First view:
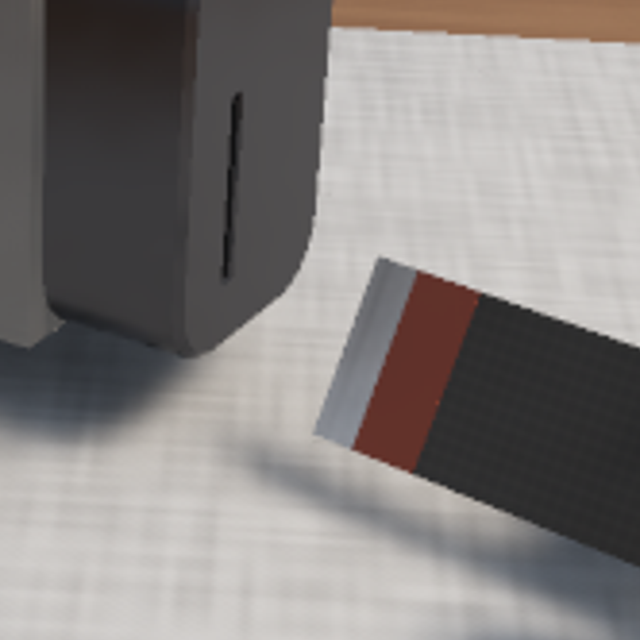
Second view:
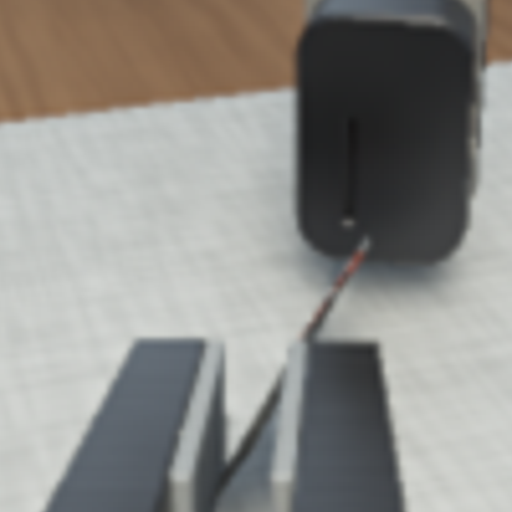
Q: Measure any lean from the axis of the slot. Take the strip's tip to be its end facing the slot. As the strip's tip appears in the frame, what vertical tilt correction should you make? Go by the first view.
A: Tip tilted down
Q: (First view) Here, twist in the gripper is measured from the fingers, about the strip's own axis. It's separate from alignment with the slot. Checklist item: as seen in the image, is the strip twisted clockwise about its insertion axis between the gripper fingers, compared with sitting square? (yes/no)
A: Yes
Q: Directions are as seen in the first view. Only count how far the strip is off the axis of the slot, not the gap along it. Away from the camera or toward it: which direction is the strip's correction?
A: Toward the camera.
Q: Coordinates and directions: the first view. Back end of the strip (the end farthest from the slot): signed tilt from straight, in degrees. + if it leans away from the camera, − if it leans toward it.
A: -8°
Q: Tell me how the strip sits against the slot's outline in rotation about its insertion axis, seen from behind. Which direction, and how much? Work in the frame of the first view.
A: Clockwise, 30 degrees
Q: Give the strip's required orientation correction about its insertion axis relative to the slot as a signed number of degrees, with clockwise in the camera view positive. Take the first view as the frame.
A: -30°
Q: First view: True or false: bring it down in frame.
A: False
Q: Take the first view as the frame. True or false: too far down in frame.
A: True
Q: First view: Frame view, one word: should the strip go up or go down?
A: up
